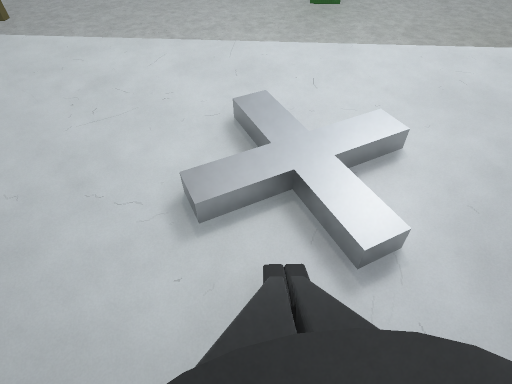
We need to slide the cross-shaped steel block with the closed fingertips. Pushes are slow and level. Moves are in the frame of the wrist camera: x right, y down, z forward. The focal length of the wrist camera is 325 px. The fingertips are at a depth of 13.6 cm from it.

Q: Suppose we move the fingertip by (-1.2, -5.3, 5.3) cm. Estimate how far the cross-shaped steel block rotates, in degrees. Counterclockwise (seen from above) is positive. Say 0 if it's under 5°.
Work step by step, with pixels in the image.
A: The push goes from (283, 275) to (255, 159).
In the image, it goes mostly up.
The center of mass is at (301, 159).
The push's line passes left of the center of mass.
Pushing up, left of the center of mass, turns it clockwise.
Answer: -22

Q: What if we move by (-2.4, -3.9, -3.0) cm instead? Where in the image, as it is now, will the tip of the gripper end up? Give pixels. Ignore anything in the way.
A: (216, 179)

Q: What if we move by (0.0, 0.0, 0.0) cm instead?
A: (283, 274)

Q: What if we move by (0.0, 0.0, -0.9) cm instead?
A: (286, 281)

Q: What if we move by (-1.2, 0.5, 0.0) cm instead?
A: (256, 286)
